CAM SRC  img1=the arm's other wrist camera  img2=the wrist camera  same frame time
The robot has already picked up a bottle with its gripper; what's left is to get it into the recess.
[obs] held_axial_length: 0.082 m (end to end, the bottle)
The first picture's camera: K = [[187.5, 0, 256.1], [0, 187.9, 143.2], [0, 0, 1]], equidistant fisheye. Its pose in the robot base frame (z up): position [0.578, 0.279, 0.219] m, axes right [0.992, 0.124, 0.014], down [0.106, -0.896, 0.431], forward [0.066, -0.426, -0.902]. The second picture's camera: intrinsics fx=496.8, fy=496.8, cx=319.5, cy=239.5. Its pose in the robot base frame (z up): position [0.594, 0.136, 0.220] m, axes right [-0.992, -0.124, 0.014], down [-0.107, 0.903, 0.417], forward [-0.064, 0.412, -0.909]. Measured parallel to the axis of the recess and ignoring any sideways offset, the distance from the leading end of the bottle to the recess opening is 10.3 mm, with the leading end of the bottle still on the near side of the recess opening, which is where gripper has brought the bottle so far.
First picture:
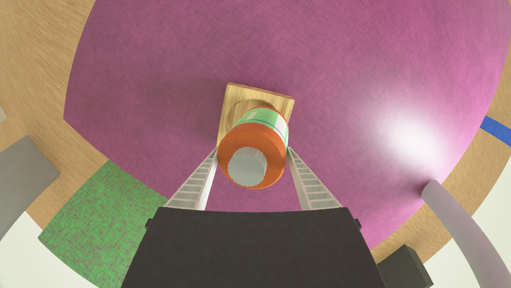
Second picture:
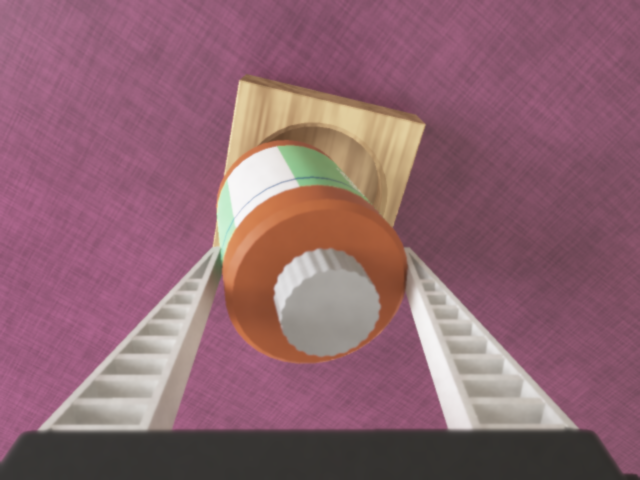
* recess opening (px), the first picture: (252, 125)
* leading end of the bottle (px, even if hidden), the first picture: (264, 129)
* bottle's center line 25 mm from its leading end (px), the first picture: (260, 138)
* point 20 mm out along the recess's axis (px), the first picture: (252, 132)
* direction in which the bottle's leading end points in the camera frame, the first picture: [0.19, -0.42, 0.89]
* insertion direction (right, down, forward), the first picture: [-0.01, -0.43, 0.90]
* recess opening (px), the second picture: (313, 197)
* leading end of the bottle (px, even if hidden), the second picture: (283, 204)
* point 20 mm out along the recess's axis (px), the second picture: (313, 214)
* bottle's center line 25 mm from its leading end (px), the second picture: (293, 228)
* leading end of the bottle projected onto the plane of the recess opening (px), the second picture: (284, 195)
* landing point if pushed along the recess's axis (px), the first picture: (263, 126)

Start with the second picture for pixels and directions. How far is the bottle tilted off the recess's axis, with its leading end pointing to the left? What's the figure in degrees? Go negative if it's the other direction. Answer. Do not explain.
11.7

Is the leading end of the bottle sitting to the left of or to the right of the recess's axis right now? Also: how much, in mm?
left, 12 mm

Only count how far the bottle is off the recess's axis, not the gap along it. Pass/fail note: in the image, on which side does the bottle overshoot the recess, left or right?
Left

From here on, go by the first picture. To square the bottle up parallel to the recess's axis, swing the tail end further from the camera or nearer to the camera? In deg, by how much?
further, 1.1°
